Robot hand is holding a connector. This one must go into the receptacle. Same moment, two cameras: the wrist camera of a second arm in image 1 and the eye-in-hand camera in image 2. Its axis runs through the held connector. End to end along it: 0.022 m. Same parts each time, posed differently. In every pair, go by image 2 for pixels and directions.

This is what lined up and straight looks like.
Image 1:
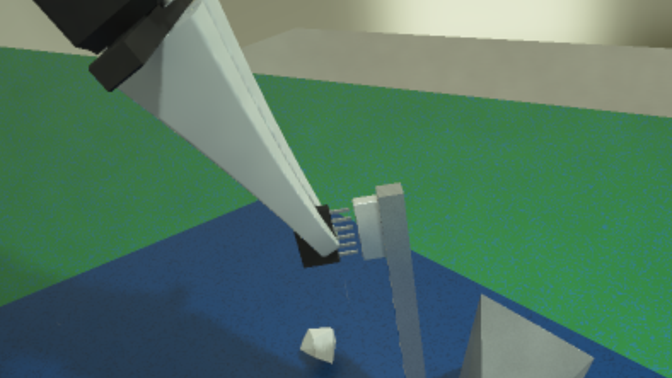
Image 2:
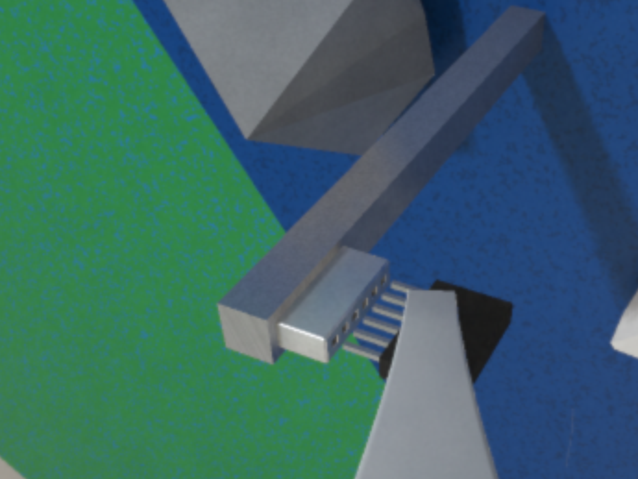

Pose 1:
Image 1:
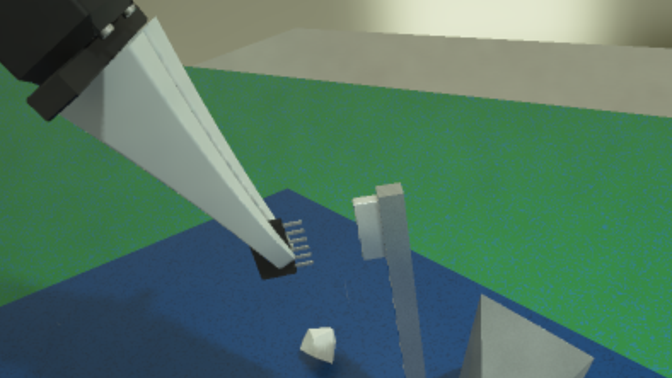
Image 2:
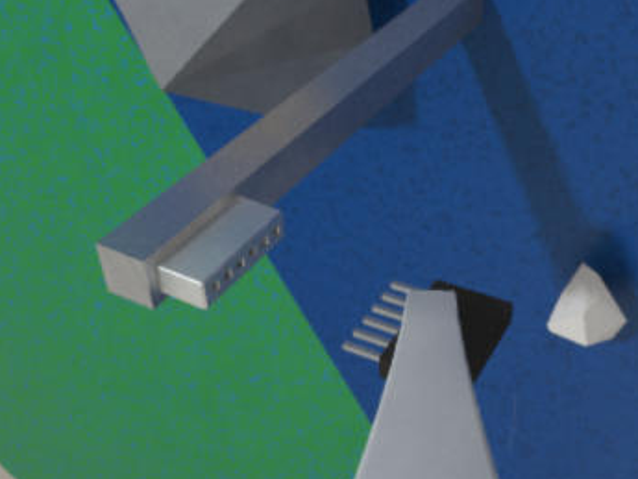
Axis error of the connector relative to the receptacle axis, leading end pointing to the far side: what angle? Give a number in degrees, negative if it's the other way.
0

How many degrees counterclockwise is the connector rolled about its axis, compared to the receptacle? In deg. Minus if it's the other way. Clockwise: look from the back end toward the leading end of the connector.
1

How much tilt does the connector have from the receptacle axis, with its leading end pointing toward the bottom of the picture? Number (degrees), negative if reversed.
2

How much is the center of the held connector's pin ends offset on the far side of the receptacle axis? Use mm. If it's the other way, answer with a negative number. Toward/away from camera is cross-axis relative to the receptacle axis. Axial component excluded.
9

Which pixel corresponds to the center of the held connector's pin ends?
[369, 313]

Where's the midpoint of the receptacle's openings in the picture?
[246, 259]

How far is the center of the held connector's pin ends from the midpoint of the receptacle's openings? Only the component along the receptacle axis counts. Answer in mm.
21 mm

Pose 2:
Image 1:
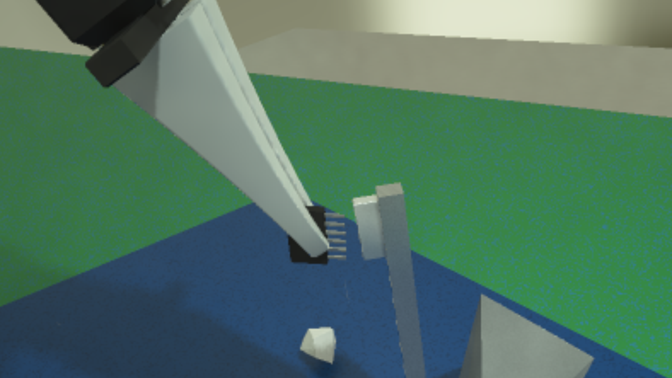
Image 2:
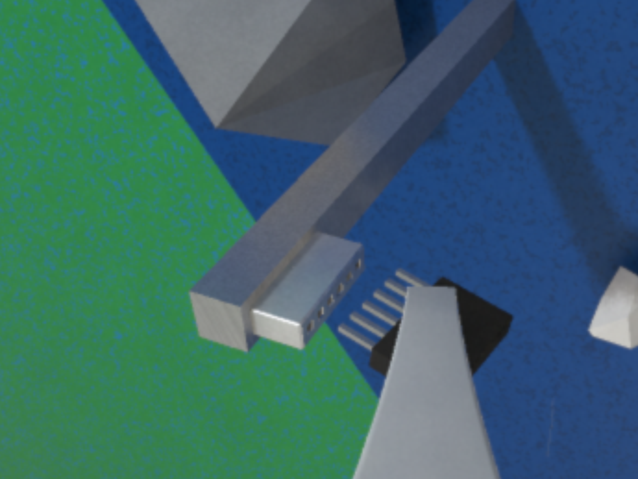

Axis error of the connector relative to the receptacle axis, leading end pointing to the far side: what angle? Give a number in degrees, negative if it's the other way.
-1

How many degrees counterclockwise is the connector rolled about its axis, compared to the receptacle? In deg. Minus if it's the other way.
0

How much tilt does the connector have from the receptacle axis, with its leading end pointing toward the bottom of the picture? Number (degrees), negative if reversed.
-13

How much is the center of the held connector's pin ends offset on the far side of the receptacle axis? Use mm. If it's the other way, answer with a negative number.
2

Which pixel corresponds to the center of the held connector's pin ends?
[370, 298]

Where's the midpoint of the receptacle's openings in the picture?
[335, 295]

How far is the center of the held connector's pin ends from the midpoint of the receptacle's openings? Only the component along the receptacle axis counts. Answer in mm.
5 mm

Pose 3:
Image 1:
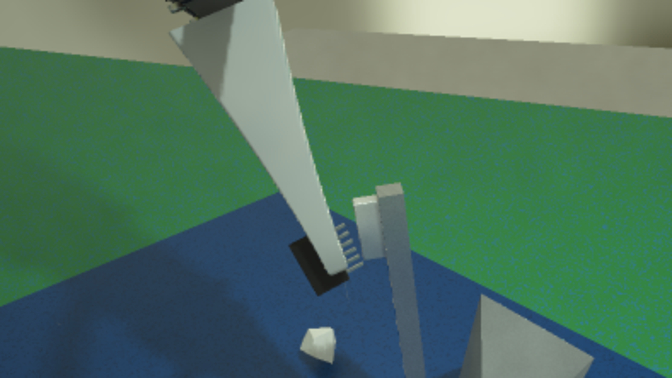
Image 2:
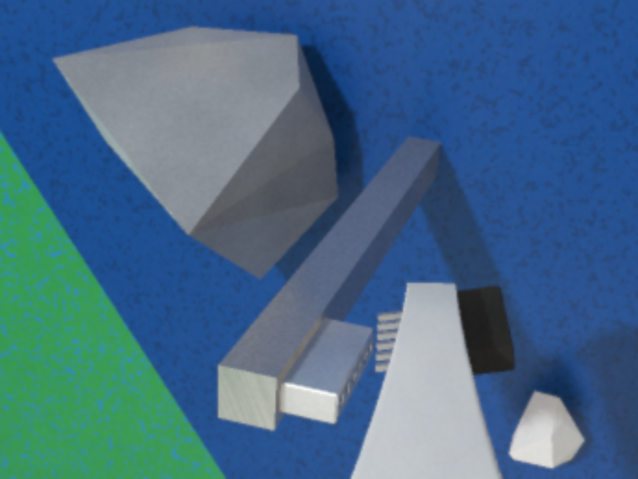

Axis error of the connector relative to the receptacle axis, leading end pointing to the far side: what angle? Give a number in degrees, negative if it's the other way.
-4

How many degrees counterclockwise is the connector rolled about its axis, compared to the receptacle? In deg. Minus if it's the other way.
0

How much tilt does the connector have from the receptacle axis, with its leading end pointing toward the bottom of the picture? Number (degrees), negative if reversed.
19

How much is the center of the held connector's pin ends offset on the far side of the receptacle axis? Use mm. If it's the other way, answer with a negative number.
-1

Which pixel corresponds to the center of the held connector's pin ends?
[377, 341]

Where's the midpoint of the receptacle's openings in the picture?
[356, 373]

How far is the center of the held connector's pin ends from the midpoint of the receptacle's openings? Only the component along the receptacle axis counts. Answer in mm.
2 mm

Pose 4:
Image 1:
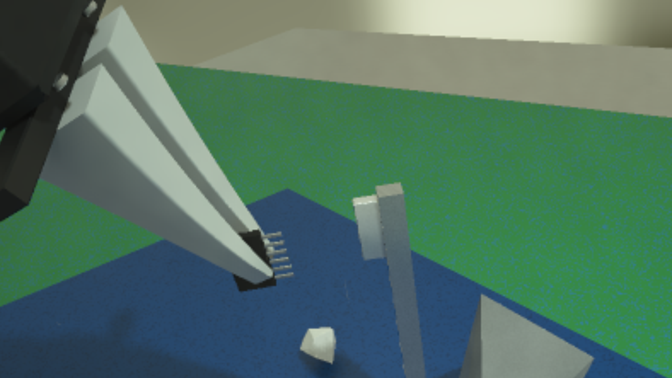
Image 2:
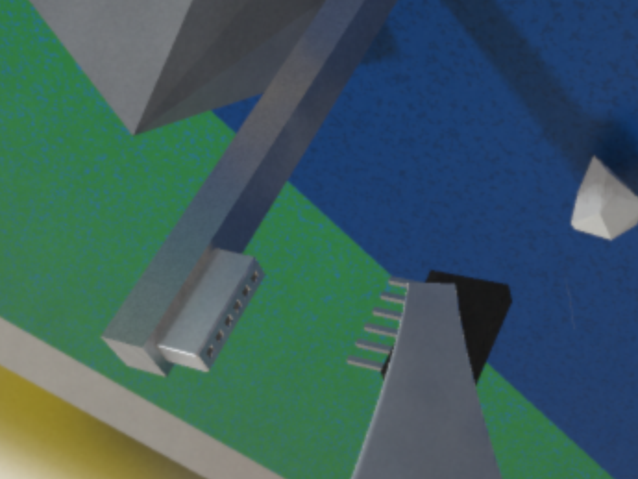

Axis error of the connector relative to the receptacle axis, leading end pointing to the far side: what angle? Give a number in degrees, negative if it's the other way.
1

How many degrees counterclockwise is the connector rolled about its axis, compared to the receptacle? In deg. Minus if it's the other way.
-1

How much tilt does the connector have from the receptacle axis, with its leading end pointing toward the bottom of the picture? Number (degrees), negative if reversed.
1

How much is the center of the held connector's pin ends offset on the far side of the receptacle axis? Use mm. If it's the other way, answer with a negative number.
-2

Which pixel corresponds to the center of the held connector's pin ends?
[369, 318]

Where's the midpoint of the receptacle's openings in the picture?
[233, 313]

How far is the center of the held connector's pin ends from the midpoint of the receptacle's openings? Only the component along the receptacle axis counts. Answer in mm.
28 mm
